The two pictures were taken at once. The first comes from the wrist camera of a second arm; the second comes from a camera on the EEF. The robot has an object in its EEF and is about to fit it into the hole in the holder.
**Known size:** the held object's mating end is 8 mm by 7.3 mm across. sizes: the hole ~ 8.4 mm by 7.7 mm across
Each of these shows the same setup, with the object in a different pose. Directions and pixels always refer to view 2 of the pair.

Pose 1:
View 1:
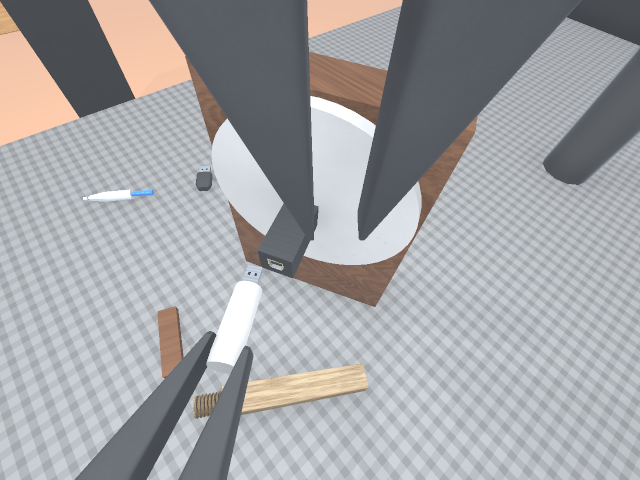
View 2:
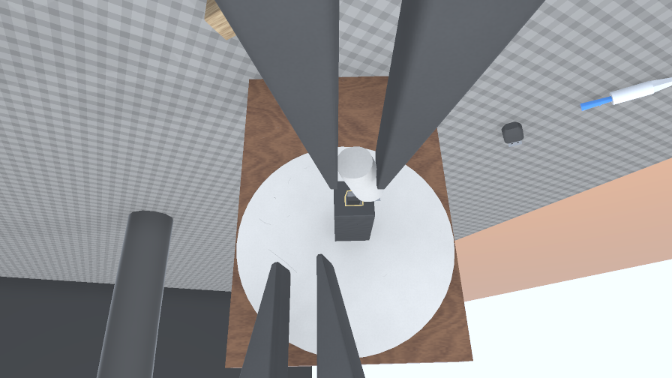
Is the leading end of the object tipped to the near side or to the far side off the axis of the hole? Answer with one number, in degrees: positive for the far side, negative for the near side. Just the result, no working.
+13

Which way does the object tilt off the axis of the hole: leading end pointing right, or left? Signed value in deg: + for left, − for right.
-10

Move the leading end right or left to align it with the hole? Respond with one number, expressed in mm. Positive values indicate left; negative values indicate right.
+8.7

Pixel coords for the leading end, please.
(371, 194)

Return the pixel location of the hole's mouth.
(353, 197)

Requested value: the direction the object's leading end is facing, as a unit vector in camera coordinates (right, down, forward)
[0.21, 0.23, 0.95]

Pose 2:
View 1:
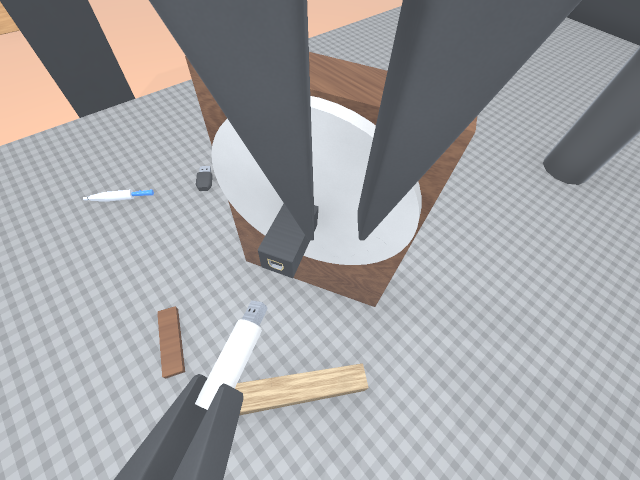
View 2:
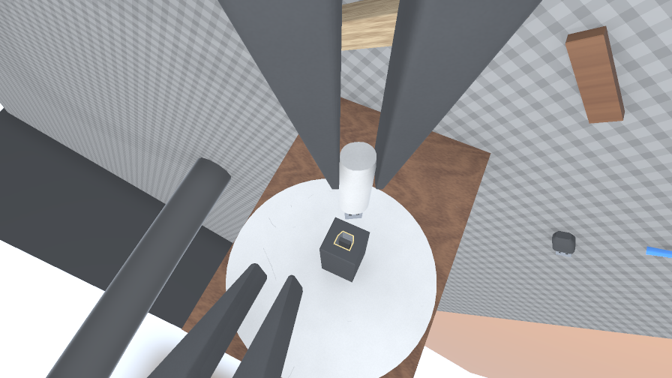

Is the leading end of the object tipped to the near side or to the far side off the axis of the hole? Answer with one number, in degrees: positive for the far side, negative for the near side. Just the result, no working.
0

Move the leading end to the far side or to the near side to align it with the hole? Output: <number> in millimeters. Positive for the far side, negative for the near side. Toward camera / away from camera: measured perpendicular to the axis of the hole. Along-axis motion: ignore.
-7.7

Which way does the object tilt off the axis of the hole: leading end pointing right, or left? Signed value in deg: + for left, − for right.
0

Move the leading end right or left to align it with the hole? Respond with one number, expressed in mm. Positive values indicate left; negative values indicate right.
+2.7

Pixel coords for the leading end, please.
(352, 211)

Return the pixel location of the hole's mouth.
(344, 240)

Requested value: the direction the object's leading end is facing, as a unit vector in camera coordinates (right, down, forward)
[0.00, 0.43, 0.90]

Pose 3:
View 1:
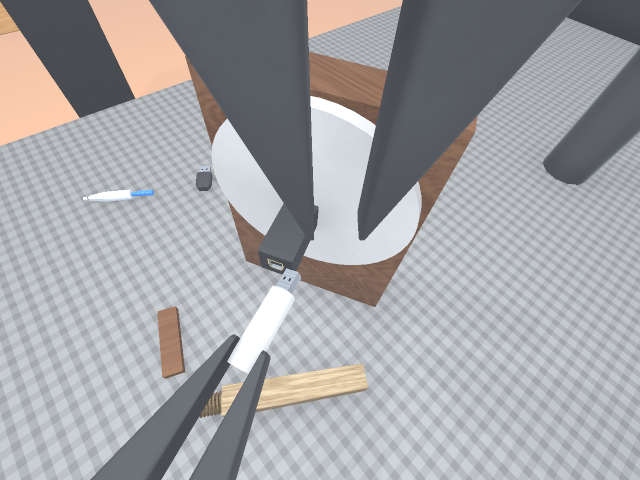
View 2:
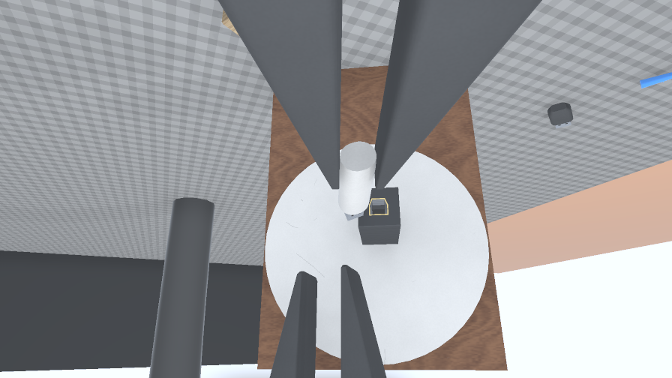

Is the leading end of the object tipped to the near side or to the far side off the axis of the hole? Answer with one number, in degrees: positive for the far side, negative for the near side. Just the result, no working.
-4

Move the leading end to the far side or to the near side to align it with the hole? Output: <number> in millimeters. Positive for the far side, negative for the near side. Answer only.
+1.4

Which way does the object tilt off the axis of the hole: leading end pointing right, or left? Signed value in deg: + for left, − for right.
+7

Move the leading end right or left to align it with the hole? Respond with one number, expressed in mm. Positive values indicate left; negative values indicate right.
-12.8

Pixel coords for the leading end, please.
(352, 211)

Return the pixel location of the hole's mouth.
(378, 206)

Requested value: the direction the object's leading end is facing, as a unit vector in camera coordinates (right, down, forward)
[0.00, 0.43, 0.90]

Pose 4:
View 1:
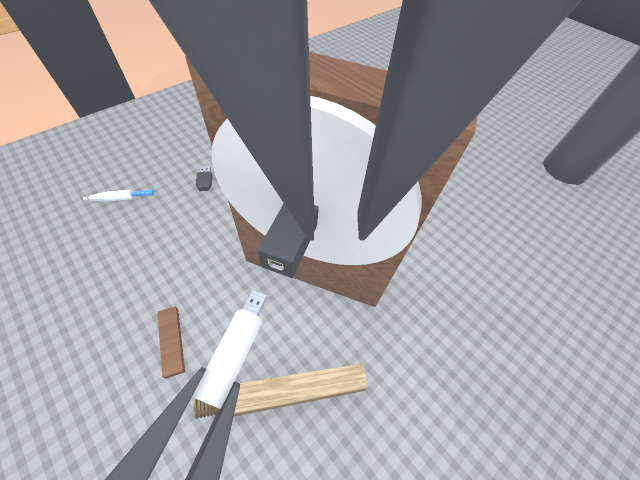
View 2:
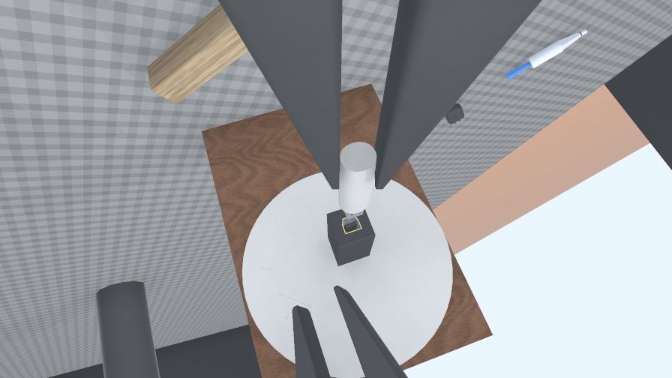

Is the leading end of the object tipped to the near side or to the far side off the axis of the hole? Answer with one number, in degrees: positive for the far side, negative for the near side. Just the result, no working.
0

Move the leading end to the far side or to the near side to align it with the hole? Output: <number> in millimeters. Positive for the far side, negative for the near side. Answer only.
-0.1

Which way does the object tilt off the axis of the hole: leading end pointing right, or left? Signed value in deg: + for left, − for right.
0

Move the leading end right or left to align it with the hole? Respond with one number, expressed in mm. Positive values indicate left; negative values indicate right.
0.0

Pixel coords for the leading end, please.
(352, 210)

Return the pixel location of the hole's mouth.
(350, 224)

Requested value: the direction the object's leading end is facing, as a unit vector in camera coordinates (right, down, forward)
[0.00, 0.41, 0.91]

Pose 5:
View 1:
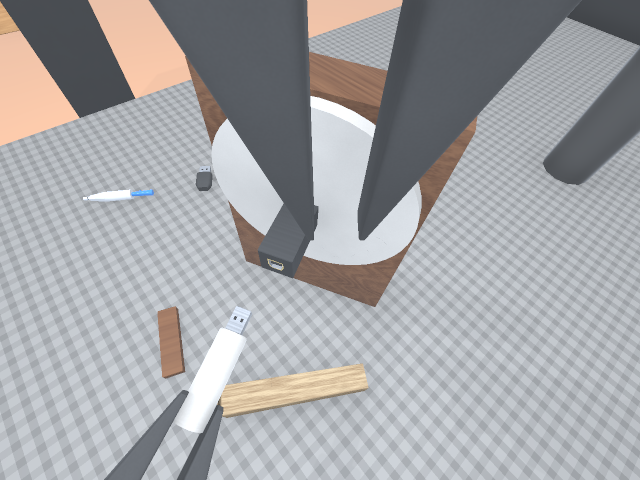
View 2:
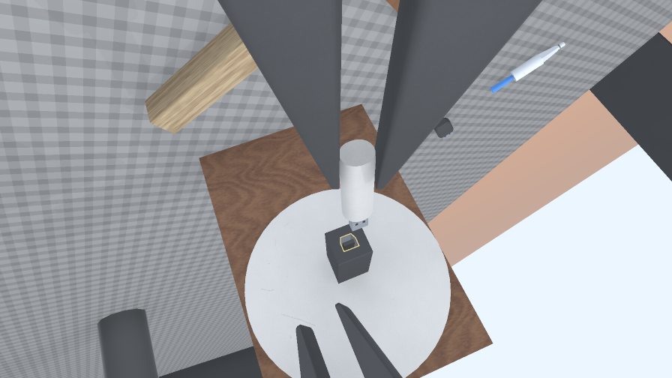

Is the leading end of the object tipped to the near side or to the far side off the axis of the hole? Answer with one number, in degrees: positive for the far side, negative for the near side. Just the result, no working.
-6

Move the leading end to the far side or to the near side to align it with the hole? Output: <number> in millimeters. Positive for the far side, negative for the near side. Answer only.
+0.3

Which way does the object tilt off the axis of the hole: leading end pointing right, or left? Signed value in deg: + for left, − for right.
-3

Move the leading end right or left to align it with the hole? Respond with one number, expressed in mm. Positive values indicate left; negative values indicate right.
+3.5

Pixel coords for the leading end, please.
(357, 222)

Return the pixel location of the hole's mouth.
(348, 242)

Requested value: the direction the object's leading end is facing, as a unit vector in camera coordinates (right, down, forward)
[0.05, 0.54, 0.84]

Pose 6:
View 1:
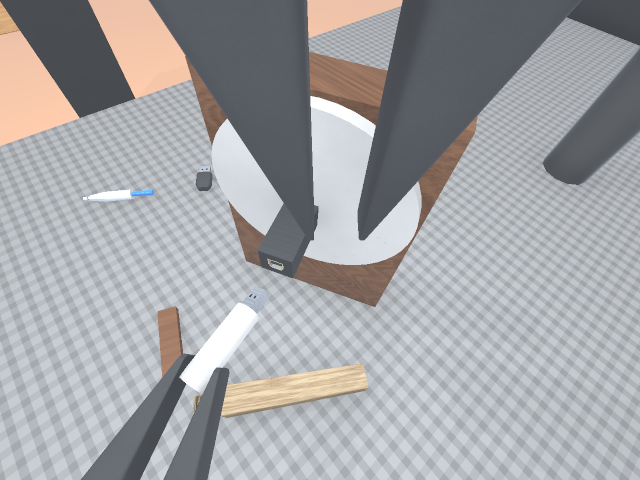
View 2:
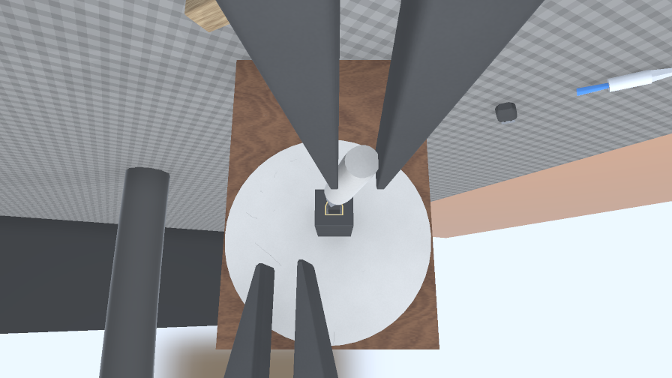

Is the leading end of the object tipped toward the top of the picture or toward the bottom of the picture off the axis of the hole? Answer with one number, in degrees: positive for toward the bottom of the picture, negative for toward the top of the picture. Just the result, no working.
+1

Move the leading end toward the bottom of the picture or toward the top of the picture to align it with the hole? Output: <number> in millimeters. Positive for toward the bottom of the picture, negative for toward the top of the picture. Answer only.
+1.5

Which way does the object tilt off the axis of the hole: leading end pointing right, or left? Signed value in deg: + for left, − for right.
+11

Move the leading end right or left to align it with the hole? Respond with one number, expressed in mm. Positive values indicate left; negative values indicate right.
0.0

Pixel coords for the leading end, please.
(333, 197)

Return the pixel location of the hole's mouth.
(334, 207)

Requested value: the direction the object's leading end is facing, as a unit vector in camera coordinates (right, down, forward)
[-0.20, 0.26, 0.95]
